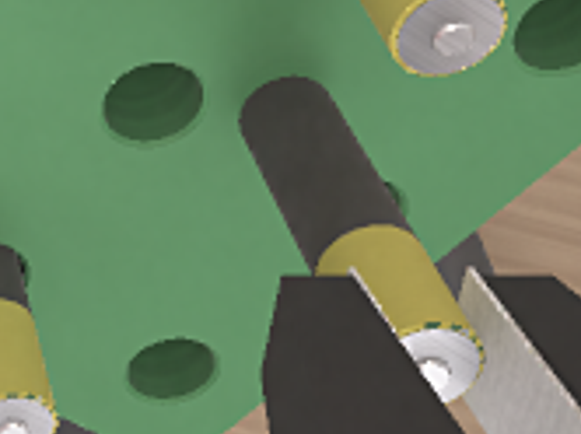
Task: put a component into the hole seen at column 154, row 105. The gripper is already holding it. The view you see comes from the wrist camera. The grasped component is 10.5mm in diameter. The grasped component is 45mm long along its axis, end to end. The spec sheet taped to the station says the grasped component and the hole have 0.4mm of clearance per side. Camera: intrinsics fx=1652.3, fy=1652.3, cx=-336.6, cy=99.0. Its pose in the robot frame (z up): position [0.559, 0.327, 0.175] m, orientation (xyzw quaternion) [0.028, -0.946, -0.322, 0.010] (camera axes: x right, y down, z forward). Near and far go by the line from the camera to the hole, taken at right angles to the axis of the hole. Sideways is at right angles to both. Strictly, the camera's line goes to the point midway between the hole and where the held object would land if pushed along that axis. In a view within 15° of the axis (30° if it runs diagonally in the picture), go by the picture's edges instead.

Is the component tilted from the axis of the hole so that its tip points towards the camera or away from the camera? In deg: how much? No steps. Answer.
Away, 6.1°
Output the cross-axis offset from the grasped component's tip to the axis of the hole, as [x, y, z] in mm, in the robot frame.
[14.5, 0.9, 0.0]
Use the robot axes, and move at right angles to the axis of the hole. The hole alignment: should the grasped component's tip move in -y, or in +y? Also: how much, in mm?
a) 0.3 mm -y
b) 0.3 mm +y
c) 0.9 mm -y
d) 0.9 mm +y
d
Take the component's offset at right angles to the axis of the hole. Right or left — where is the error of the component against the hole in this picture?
Right
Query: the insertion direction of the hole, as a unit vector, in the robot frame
[0.00, 0.00, -1.00]
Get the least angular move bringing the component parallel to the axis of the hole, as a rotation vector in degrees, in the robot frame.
[-6, -2, 0]
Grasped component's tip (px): (284, 113)
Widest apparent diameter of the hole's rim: 103 px
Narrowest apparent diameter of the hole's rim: 75 px
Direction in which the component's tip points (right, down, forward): [0.03, -0.52, 0.85]
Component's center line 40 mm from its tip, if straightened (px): (411, 374)
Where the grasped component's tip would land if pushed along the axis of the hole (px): (280, 105)
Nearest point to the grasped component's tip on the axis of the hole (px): (157, 114)
